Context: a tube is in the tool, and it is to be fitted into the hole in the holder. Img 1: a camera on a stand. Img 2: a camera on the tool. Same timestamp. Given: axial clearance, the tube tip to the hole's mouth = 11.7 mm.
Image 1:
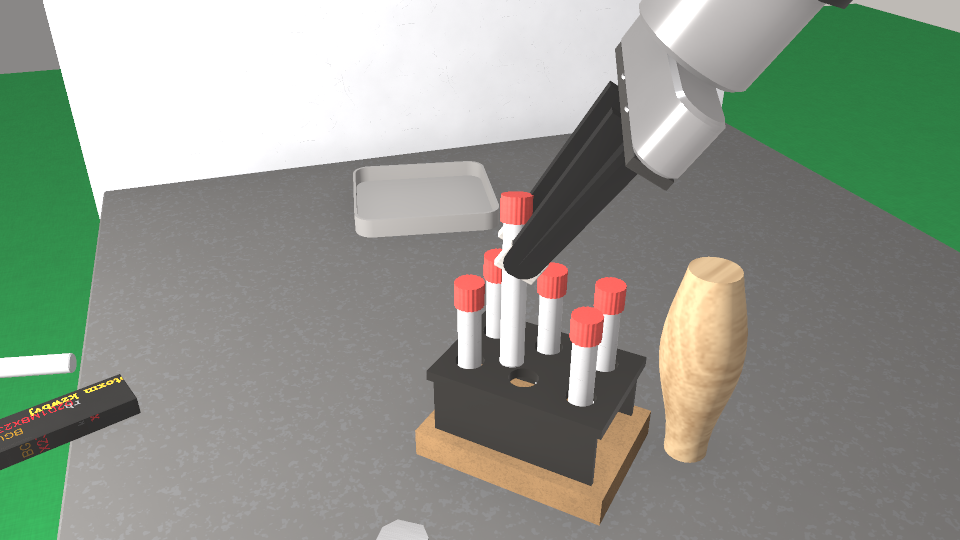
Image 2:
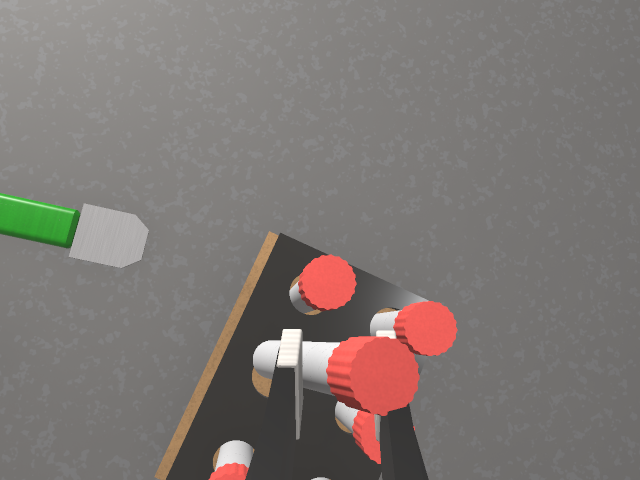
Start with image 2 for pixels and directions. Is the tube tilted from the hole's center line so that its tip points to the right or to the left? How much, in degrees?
13° left

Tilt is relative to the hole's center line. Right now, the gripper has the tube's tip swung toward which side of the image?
Left

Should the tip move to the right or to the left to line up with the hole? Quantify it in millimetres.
2.1 mm right

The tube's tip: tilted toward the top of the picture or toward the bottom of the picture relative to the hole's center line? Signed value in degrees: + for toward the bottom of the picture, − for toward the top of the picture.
0

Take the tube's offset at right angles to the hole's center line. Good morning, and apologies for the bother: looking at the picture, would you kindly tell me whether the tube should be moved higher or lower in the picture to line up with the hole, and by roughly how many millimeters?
Lower, by 7.0 mm

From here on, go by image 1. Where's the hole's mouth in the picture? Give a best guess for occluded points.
(523, 377)

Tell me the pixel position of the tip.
(511, 363)

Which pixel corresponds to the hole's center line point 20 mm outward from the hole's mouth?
(524, 349)

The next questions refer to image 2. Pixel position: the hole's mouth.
(274, 376)

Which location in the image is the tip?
(270, 359)

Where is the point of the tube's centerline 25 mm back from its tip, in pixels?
(289, 362)

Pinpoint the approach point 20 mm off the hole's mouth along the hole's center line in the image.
(276, 380)

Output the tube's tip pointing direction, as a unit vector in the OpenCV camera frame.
[-0.35, 0.15, 0.93]

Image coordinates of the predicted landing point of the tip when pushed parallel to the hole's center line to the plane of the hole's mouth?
(269, 357)

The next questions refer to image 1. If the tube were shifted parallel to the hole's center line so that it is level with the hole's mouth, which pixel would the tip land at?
(511, 379)

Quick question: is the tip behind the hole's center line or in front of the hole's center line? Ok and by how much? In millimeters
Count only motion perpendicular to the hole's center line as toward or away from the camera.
2.0 mm in front

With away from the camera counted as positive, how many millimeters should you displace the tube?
2.0 mm
